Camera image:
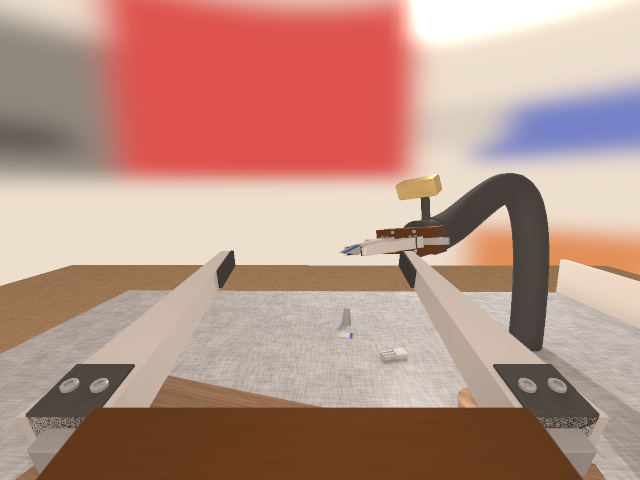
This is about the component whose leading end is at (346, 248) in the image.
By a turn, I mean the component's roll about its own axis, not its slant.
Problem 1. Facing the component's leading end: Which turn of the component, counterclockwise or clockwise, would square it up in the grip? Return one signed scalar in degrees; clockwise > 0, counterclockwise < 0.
+23
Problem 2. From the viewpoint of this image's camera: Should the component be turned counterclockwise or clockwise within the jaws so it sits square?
Clockwise
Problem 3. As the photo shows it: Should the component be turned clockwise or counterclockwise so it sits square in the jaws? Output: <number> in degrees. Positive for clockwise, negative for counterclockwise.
+23
